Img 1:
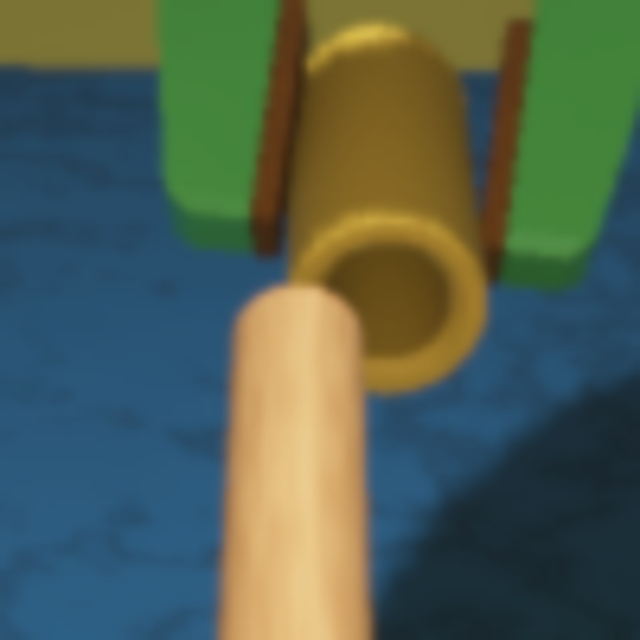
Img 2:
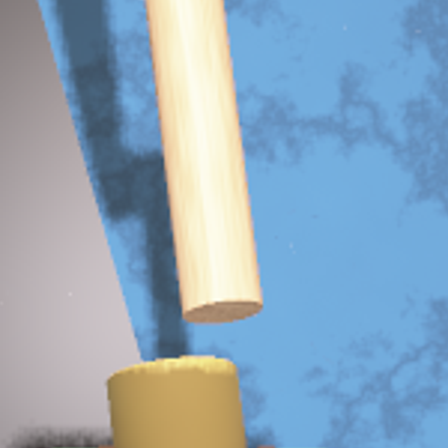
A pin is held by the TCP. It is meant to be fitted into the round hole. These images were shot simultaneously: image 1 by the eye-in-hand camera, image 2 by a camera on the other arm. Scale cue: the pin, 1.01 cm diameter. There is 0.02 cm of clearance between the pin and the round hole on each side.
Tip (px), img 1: [297, 343]
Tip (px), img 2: [222, 312]
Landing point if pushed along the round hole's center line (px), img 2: [229, 365]
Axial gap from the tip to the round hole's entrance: 0.68 cm
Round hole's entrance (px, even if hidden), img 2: [171, 373]
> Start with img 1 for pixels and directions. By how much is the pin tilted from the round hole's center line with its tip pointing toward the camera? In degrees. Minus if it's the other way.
0
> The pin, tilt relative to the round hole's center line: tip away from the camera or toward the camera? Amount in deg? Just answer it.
0°
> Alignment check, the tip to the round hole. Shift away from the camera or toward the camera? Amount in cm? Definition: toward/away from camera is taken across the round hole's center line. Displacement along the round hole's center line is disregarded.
Away, 0.13 cm
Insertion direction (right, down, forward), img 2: [0.12, 0.99, -0.11]
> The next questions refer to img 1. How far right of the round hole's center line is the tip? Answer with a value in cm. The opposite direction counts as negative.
-0.72
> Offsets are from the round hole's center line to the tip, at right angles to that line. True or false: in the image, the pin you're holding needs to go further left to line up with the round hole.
False
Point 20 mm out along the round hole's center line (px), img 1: [393, 453]
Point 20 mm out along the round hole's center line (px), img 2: [153, 218]
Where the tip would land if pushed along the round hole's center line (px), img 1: [298, 298]
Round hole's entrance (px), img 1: [387, 310]
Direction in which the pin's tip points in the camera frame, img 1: [0.00, -0.71, 0.71]
